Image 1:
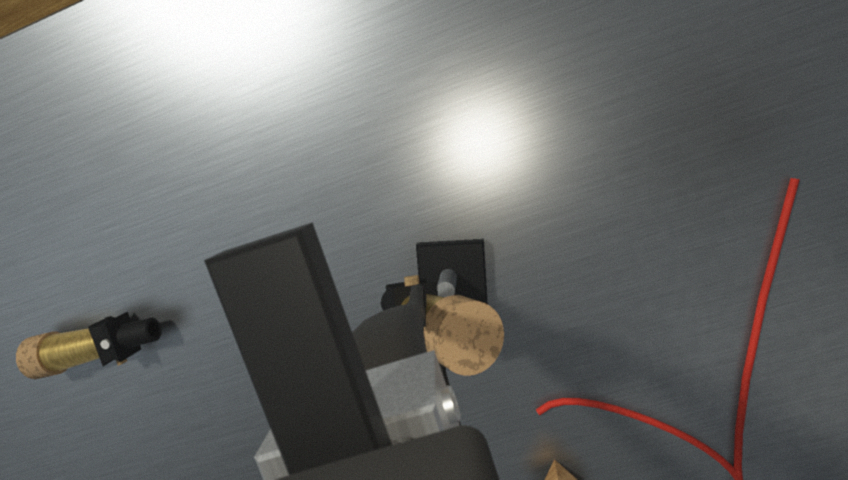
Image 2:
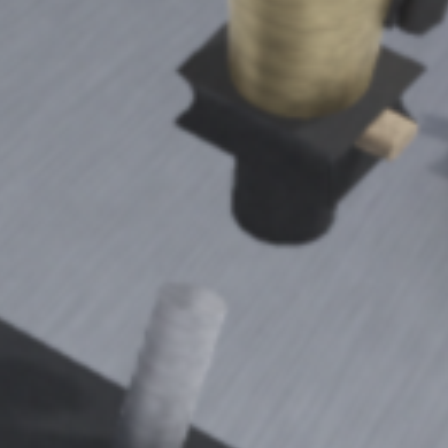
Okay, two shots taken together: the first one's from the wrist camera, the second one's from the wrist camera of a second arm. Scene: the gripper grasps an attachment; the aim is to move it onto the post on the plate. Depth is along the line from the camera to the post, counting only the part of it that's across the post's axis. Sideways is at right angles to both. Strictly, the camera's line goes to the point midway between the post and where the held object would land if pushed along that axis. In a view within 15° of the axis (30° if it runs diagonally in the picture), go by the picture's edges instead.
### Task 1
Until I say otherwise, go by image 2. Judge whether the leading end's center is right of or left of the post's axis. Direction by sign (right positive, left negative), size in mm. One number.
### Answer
6.7
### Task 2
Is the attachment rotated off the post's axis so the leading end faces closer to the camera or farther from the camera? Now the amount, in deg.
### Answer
29 degrees farther
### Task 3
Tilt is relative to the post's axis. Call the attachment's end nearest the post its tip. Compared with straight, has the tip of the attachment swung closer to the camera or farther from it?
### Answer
farther
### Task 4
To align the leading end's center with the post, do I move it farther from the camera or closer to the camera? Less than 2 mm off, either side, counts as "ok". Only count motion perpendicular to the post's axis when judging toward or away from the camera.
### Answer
closer
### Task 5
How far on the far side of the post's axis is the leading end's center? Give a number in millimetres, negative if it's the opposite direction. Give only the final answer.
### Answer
20.1
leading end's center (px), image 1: (394, 301)
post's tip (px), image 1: (445, 291)
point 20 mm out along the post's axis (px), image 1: (441, 305)
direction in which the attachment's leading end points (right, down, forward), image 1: [-0.38, -0.05, 0.92]
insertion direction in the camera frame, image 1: [0.10, -0.18, 0.98]
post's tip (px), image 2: (192, 298)
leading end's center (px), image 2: (282, 209)
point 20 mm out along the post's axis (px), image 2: (238, 152)
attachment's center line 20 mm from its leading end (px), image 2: (295, 106)
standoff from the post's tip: 5.9 mm
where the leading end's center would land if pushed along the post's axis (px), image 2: (269, 250)
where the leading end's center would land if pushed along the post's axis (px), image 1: (396, 297)
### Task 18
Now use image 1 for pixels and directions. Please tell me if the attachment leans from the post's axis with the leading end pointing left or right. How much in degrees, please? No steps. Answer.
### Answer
24 degrees left
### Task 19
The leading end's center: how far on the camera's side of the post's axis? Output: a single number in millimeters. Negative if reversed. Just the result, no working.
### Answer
-10.6
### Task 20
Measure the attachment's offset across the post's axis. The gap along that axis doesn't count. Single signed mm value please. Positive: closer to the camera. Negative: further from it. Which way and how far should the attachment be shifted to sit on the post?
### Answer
10.6
